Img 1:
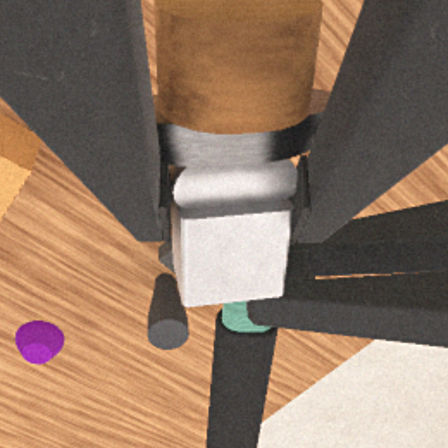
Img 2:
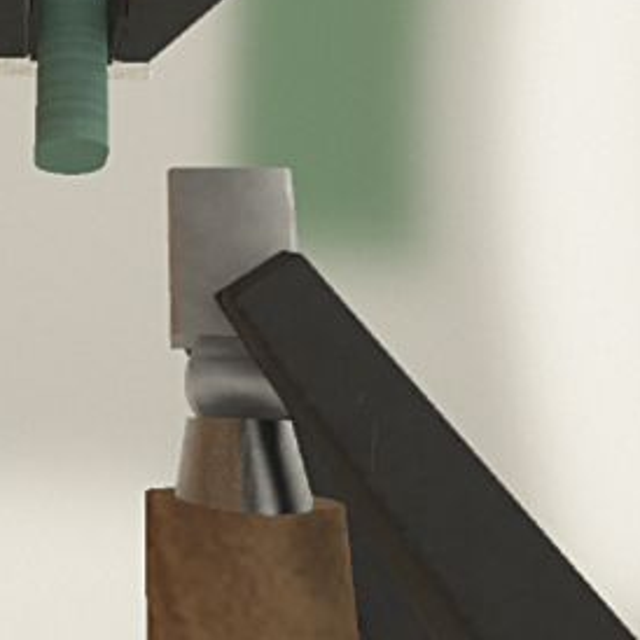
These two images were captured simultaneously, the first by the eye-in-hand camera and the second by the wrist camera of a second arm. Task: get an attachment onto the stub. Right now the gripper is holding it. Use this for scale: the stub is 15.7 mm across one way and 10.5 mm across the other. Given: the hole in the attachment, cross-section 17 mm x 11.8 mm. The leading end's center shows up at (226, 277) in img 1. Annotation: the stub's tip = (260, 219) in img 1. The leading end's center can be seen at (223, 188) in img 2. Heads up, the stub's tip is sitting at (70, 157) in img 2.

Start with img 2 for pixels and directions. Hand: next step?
Roll the attachment 10 degrees clockwise, as seen from its rear end. Shift the attachment 22.4 mm to the left and 13.8 mm toward the viewer. Then push it straight on.
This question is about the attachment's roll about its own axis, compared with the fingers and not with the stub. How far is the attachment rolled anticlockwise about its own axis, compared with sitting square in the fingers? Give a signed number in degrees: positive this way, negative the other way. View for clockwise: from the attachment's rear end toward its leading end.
10
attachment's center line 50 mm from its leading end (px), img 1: (235, 60)
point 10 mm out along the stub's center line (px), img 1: (264, 187)
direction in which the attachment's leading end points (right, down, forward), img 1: [-0.01, 0.80, 0.60]
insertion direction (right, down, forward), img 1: [-0.04, 0.79, 0.61]
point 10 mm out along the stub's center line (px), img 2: (70, 226)
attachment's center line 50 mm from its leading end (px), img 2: (244, 568)
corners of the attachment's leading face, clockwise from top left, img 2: (166, 166), (292, 166), (272, 206), (166, 206)
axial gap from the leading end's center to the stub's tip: 0.7 mm
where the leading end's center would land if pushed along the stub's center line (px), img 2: (223, 183)
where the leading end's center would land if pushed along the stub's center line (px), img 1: (225, 279)
